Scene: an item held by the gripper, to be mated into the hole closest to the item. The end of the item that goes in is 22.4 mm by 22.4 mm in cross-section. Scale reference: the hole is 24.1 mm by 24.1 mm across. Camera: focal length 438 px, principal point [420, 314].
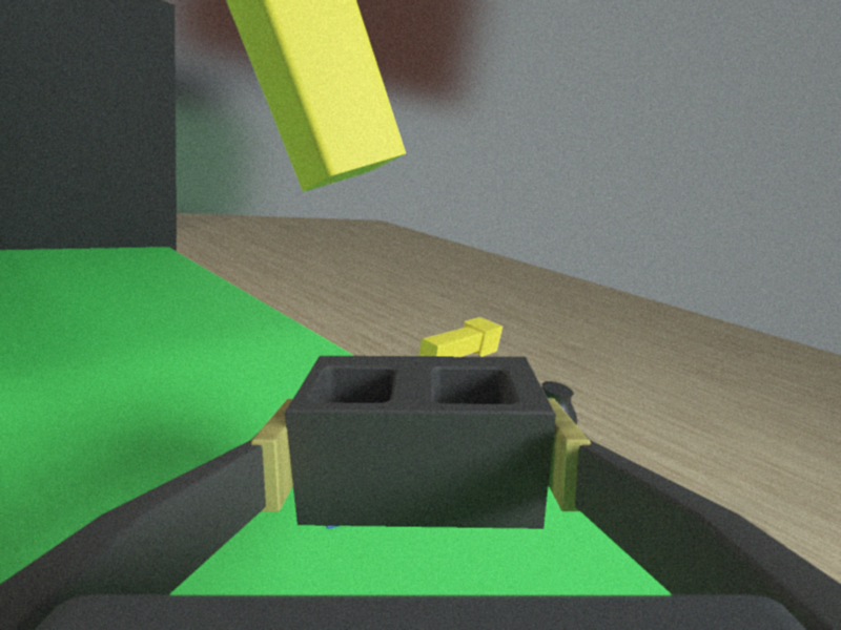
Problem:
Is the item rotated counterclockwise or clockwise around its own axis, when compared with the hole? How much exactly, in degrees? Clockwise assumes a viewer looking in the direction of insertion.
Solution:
Counterclockwise, 35.0°

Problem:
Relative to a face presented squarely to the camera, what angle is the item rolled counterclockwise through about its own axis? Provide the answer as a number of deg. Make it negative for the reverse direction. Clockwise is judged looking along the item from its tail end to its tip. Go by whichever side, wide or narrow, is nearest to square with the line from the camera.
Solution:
26.0

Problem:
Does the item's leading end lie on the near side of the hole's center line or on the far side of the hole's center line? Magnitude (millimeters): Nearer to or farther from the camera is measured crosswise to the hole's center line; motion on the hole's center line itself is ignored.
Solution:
Near side, 6.1 mm

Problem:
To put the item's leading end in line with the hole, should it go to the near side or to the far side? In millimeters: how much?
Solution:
Far side, 6.1 mm

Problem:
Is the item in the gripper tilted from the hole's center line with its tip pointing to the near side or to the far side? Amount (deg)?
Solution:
Near side, 4.8°

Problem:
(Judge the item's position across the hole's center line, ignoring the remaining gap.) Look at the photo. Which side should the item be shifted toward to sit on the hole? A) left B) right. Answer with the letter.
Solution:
A

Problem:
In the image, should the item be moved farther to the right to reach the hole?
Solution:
No

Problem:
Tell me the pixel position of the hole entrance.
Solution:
[354, 382]

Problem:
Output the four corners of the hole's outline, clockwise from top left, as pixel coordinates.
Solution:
[325, 366], [395, 366], [389, 401], [306, 401]

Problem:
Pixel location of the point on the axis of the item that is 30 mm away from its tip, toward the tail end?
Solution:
[307, 50]

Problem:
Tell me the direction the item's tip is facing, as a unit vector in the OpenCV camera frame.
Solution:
[0.32, 0.91, 0.26]

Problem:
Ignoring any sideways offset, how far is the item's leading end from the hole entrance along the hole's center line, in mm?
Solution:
63.0 mm

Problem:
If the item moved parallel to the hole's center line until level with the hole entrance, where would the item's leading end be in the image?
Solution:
[363, 391]

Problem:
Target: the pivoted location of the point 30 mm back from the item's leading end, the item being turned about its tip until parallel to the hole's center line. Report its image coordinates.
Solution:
[346, 41]

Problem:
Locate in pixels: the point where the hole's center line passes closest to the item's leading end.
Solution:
[343, 173]
